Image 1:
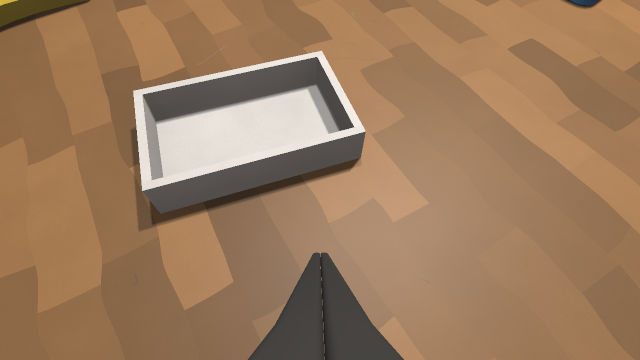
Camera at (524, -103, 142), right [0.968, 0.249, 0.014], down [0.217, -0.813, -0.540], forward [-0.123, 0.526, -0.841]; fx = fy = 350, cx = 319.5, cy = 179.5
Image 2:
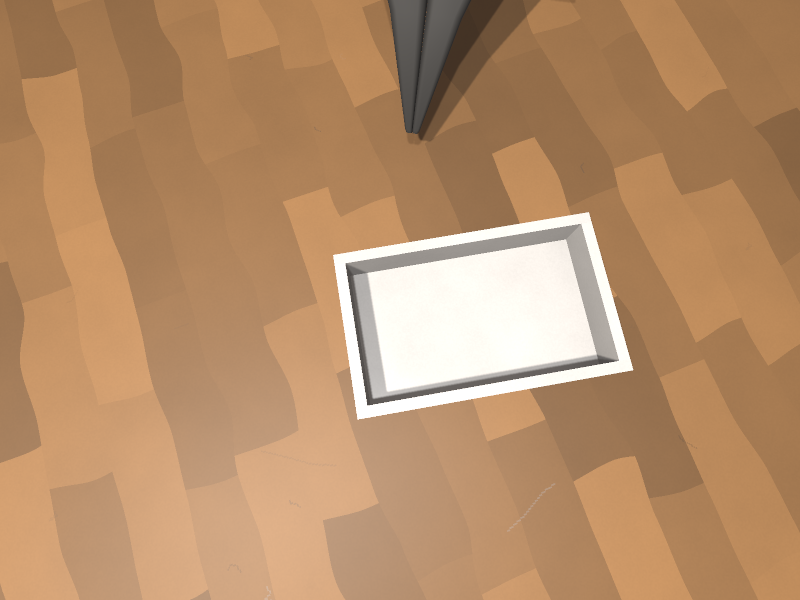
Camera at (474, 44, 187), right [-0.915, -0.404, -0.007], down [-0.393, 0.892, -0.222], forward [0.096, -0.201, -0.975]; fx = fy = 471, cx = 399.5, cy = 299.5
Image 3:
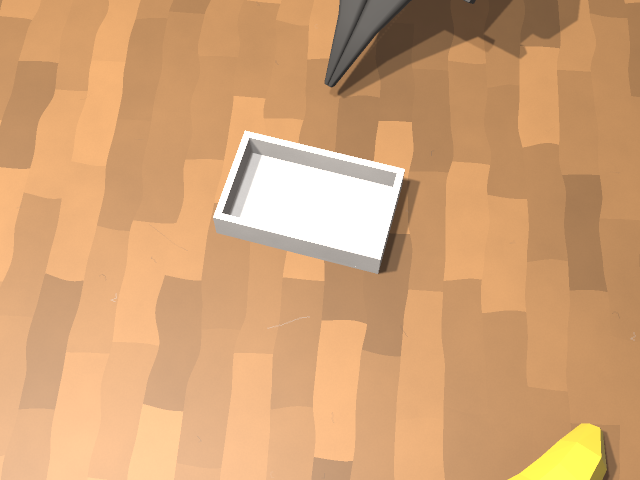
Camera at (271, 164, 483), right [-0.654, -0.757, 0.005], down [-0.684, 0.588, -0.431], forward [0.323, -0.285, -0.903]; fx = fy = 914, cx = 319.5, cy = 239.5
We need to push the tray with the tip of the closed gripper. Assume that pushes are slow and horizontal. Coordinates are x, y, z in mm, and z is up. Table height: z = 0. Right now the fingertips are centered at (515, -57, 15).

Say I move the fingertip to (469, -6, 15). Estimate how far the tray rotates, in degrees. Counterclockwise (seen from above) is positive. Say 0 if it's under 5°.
0

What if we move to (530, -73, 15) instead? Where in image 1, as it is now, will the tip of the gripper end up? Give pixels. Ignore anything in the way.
(351, 311)

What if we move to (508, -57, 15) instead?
(301, 253)

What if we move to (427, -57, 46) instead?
(66, 161)
